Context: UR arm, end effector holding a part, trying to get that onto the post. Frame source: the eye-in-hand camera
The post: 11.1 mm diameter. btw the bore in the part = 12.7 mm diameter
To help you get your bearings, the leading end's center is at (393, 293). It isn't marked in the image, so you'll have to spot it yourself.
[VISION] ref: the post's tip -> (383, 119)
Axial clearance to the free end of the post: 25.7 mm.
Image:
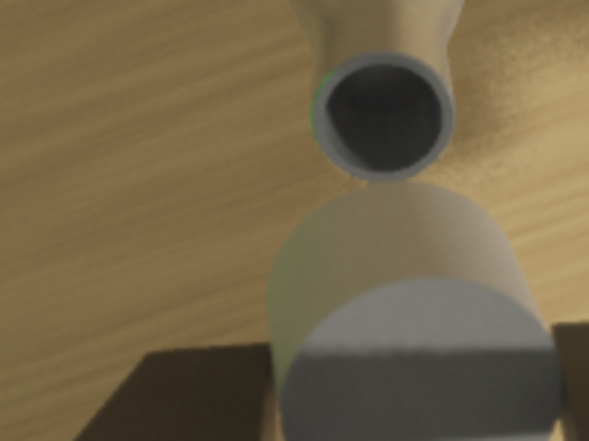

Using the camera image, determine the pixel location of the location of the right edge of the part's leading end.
(517, 279)
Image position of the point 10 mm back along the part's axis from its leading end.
(417, 383)
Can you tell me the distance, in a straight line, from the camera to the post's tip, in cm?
11.6 cm
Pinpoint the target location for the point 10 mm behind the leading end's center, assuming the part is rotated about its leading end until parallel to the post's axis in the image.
(397, 385)
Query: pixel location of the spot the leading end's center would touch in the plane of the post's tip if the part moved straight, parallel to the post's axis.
(384, 121)
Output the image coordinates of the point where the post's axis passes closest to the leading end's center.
(391, 290)
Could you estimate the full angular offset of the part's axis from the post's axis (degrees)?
6°
